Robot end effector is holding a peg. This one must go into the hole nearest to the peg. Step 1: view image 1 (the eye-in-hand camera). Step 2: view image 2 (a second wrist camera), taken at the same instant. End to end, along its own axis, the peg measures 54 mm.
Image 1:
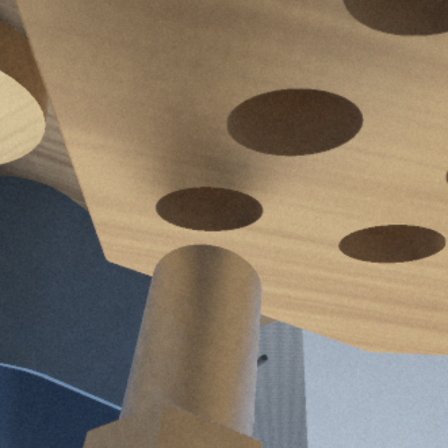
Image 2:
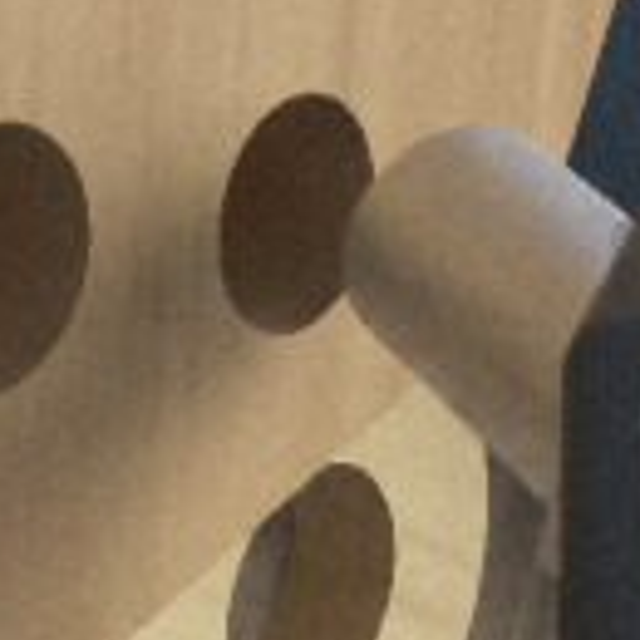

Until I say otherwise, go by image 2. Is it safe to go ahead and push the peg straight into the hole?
Not yet. Swing the peg's rear end 19° toward the top of the picture and 21° away from the viewer, pivoting on its tip. Shift the peg 1 mm toward the bottom of the picture and 1 mm toward the viewer. Then push it straight in.

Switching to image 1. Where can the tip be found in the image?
(206, 286)

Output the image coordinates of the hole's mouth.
(208, 210)

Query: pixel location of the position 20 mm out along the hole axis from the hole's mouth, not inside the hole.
(206, 334)

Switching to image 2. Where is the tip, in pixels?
(454, 236)

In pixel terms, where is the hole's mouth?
(299, 214)

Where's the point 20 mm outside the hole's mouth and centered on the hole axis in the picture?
(538, 261)

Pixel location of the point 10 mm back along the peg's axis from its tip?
(526, 302)

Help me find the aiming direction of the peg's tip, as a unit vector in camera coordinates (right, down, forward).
[-0.59, -0.38, 0.71]

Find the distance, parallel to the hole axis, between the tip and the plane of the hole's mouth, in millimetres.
12 mm

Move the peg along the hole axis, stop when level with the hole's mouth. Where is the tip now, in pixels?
(310, 208)

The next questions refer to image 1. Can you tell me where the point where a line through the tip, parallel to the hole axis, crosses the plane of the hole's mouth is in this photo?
(207, 213)

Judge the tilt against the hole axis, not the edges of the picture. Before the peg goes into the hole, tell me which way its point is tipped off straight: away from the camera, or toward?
Away

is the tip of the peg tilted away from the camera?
yes
